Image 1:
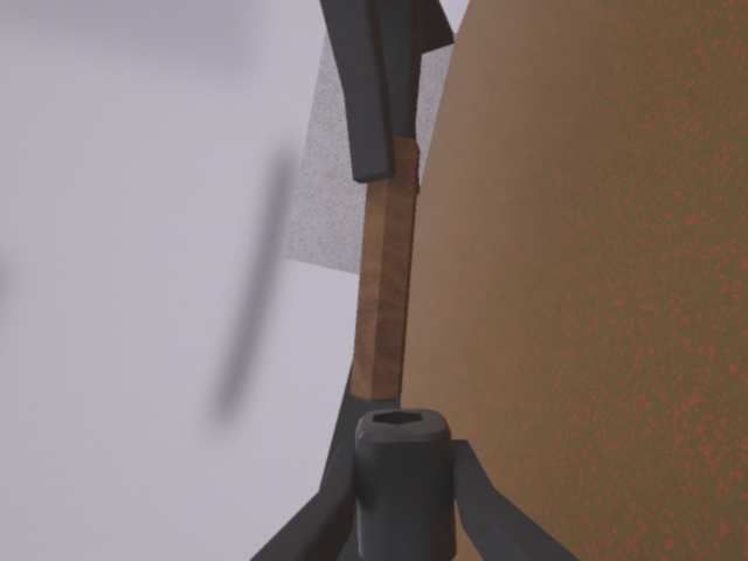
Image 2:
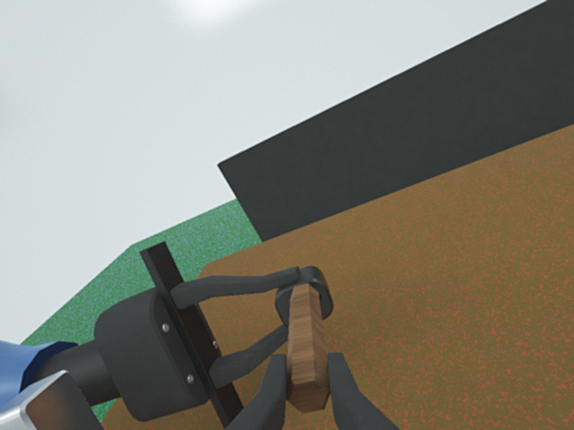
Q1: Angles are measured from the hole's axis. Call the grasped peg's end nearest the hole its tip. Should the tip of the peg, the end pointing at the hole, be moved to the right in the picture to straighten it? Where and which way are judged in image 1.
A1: Yes

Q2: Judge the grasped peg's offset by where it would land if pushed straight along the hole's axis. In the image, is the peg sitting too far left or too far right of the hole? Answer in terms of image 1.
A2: Left

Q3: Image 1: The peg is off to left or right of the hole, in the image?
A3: Left

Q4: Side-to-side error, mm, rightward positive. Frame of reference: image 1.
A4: -5.8 mm

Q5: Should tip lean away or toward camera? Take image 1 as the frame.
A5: toward
